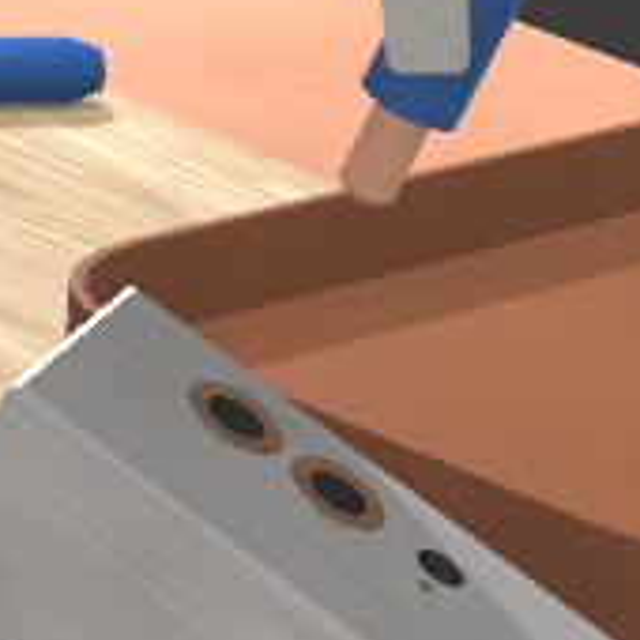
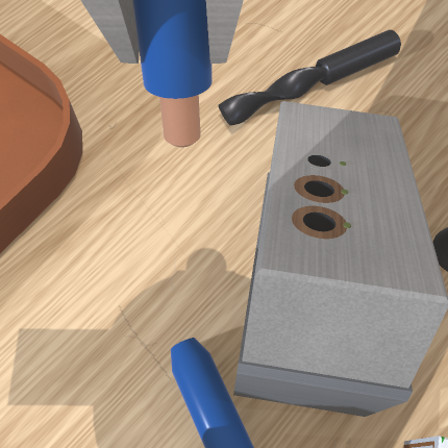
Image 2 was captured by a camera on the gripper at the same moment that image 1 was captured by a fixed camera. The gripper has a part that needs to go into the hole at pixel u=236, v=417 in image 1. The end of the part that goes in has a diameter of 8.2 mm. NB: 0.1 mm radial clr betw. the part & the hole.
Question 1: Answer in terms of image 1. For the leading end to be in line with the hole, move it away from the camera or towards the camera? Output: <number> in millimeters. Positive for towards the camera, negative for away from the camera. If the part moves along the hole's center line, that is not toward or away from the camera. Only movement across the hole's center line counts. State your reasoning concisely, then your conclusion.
Image 1: leading end at (362, 194), hole at (236, 417)
Image 2: leading end at (182, 140), hole at (319, 221)
Let g be the gap along the axis, d the offset away from image 1's camera, and s the offset to the right in image 1
s ≈ -2.8 mm
In image 1 it looks 33.7 mm out along the axis: 0.9 g + 0.44 d = 33.7
In image 2 it looks -33.5 mm across the axis (right is positive): -0.97 d - 0.22 s = -33.5
Solving: g = 20.2 mm, d = 35.2 mm
Answer: +35.2
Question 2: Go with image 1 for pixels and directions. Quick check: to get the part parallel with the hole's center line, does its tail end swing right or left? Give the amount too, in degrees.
right, 6°
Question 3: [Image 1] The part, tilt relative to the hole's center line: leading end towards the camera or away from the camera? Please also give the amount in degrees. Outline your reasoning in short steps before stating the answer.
Leading end at (362, 194)
10 mm back along its center line: (395, 129)
If it were straight, that would be at (401, 135)
The difference has a component of 2.5 px away from the camera
At about 2.85 px/mm, that's 2.5 / 2.85 = 0.9 mm
Its tail end leans asin(0.9 / 10) = 5° that way, so its leading end points towards the camera
Answer: towards, 5°
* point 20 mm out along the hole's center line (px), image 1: (317, 298)
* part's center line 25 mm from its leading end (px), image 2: (173, 27)
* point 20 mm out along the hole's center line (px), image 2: (336, 151)
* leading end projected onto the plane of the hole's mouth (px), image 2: (179, 214)
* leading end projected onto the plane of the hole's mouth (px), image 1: (283, 310)
